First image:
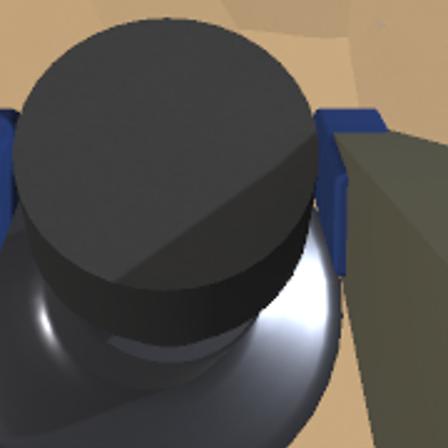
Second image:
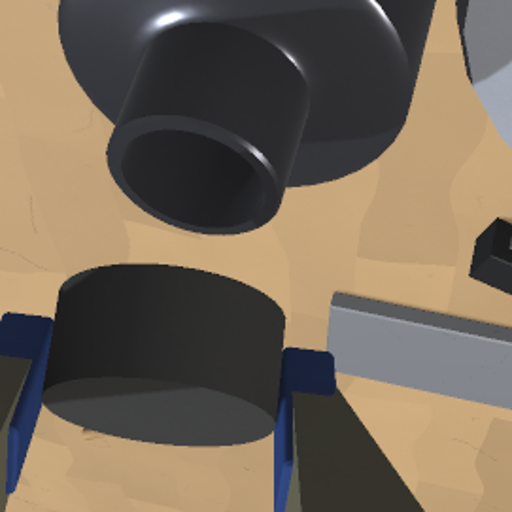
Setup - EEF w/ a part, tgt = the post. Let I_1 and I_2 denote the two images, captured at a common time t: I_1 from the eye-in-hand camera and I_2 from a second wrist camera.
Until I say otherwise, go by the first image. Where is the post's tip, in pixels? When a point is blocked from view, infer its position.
(167, 259)
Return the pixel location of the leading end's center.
(167, 211)
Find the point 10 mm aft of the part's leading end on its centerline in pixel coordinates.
(166, 172)
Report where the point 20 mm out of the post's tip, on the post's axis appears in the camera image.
(192, 220)
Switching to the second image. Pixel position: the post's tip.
(192, 181)
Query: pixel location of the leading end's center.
(172, 308)
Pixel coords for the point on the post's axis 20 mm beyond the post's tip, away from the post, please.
(155, 287)
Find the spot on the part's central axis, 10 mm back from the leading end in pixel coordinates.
(164, 374)
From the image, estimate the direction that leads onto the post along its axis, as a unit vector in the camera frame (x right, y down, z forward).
[0.25, -0.83, 0.49]
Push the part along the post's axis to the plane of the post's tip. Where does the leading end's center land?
(213, 188)
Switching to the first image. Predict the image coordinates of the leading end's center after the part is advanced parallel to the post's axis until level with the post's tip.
(141, 256)
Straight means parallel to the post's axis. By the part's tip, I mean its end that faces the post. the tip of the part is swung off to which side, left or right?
right
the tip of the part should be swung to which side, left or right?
left
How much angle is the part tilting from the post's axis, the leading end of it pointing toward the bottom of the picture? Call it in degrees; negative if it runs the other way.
10.3
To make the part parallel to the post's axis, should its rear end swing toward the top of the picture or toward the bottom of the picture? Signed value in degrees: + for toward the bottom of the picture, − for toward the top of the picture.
10.3
